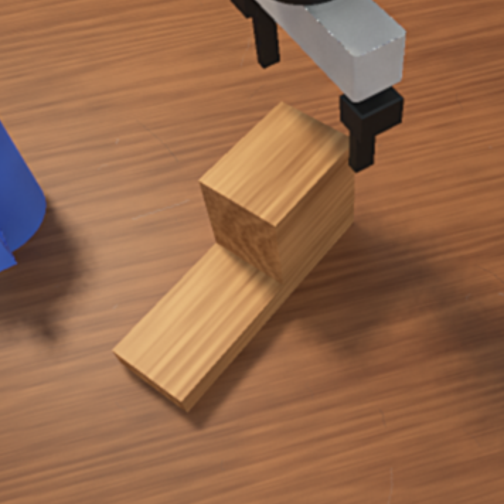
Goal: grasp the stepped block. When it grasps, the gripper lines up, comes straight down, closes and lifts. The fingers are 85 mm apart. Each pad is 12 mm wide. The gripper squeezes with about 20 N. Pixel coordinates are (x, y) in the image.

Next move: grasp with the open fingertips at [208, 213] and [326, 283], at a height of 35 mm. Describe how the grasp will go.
It's held firmly, and lifts cleanly.
